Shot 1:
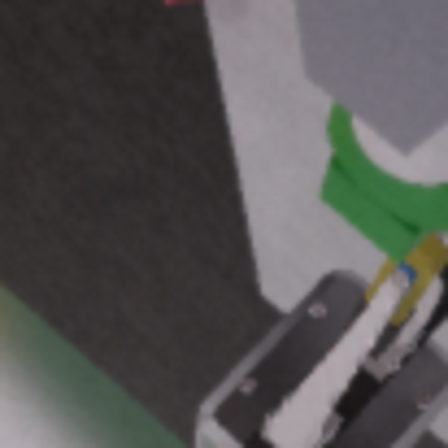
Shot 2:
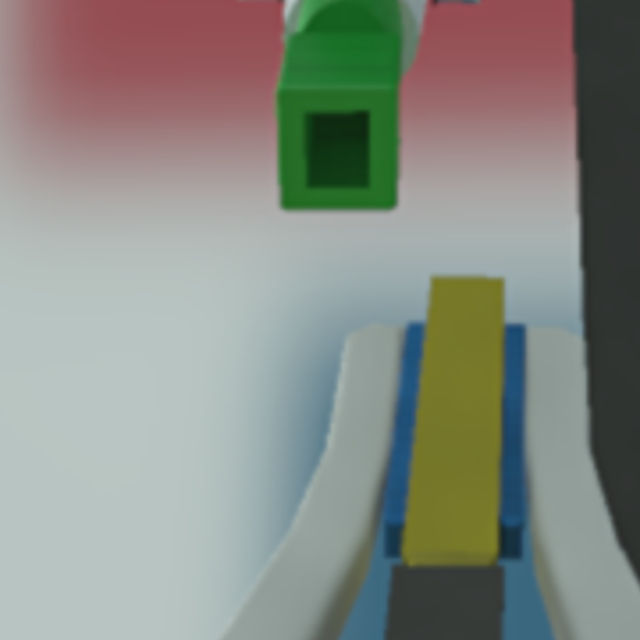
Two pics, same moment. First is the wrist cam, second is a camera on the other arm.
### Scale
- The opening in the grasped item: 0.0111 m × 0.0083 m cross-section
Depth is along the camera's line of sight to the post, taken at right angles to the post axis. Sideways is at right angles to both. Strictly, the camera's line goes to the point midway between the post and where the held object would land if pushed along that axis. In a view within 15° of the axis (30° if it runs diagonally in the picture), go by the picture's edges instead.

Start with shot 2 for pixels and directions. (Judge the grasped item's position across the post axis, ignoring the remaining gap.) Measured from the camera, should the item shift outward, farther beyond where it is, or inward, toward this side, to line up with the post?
Inward
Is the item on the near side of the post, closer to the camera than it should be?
No
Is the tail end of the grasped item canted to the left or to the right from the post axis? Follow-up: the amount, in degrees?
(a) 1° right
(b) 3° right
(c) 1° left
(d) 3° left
d
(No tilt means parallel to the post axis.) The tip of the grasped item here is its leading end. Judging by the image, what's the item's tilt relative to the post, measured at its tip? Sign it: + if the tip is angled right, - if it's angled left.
3°
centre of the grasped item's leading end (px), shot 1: (386, 201)
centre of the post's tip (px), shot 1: (426, 244)
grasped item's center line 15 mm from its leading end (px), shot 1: (401, 167)
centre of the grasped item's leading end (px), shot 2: (337, 150)
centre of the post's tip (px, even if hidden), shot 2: (468, 311)
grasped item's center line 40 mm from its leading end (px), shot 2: (353, 16)
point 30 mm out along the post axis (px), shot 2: (477, 162)
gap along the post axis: 43.3 mm
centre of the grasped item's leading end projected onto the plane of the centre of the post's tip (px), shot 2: (290, 359)
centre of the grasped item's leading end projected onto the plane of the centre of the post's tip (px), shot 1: (347, 283)
